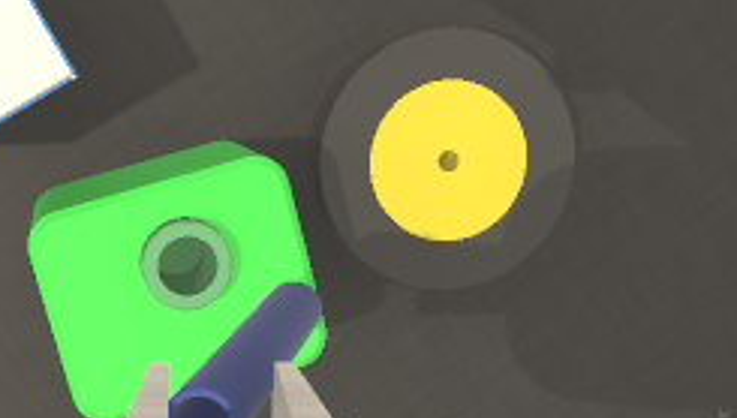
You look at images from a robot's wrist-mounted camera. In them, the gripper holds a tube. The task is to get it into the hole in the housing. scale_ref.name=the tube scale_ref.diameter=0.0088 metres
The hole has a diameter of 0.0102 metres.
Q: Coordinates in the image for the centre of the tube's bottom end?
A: [294, 308]
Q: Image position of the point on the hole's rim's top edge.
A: [187, 236]
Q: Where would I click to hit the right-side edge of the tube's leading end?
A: [322, 309]
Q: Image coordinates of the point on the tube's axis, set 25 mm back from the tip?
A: [264, 346]
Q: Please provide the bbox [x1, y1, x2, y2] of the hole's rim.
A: [157, 236, 217, 295]
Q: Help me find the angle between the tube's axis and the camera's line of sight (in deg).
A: 15.4
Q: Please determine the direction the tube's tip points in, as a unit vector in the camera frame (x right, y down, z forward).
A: [0.25, -0.20, 0.95]
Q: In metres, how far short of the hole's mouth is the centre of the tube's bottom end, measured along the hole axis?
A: Hard to tell when looking along the axis: probably 0.000 to 0.020 m. A side view would help.
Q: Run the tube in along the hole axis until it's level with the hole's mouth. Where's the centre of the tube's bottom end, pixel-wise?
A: [277, 290]
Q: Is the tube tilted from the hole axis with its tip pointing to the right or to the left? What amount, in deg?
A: 20.3 degrees right
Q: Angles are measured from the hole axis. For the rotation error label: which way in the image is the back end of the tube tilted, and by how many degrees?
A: Left, 20.3°
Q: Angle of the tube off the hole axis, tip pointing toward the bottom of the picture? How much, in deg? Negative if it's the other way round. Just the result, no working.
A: -0.9
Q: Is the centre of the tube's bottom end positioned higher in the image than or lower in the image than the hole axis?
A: lower
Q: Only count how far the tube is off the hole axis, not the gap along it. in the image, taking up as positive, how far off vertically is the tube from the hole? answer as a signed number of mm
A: -4 mm
